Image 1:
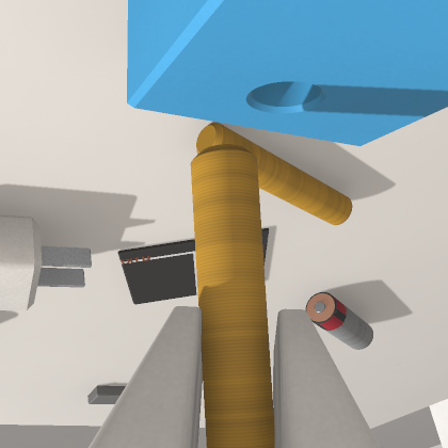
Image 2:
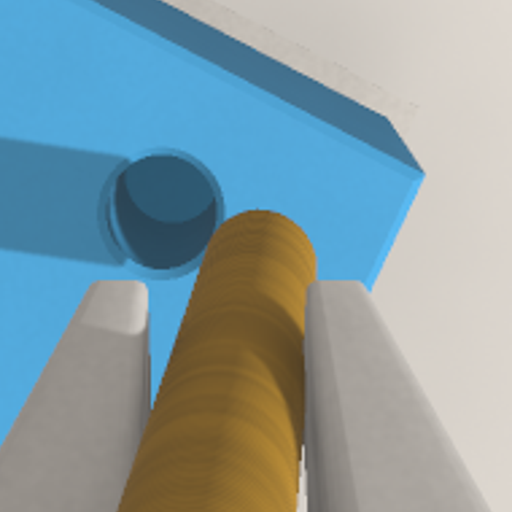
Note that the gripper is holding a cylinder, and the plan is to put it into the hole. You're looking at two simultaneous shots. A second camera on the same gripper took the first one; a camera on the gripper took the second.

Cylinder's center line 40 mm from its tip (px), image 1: (239,421)
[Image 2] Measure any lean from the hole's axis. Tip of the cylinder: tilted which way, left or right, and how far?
4.2° to the right
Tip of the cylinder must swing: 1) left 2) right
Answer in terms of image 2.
1
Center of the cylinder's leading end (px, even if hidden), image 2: (261,262)
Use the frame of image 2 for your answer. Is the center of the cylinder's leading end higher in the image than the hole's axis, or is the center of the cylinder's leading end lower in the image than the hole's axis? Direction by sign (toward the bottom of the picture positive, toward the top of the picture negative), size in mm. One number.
2.4
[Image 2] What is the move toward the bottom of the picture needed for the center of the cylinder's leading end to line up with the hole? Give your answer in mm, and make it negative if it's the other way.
-2.4
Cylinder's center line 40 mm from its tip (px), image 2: (220,456)
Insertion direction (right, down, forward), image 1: [0.01, -1.00, 0.00]
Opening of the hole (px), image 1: (285,98)
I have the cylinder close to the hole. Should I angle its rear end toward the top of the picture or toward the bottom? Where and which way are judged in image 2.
Top
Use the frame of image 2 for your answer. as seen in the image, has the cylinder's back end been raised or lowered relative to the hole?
it's been lowered.
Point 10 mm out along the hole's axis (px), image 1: (285,163)
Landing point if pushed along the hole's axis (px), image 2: (260,240)
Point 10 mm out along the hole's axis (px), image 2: (154,235)
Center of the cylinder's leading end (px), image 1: (223,153)
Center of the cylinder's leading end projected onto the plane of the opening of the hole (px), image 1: (223,92)
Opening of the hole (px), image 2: (161,213)
